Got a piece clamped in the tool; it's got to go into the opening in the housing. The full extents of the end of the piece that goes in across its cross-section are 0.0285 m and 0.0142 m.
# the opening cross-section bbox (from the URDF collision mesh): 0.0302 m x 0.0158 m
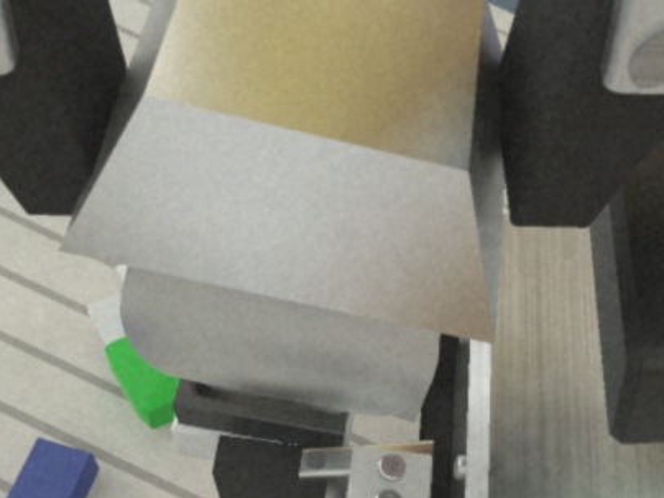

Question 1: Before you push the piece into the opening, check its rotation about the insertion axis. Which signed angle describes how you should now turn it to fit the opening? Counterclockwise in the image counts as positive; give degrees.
-2°

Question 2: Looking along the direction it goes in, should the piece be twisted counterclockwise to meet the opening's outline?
No.

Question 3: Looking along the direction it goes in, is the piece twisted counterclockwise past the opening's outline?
Yes.

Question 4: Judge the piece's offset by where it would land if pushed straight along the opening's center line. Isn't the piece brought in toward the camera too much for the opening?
Yes

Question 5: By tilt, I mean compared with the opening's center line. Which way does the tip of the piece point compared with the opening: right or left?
Left

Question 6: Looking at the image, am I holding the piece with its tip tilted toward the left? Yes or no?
Yes

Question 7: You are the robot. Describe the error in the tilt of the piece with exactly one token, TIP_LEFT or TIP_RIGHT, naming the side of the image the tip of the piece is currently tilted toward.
TIP_LEFT

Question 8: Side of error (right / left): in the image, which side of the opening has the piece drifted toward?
Right

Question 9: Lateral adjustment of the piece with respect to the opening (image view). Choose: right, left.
Left

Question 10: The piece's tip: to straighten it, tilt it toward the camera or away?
Toward, by 3°.
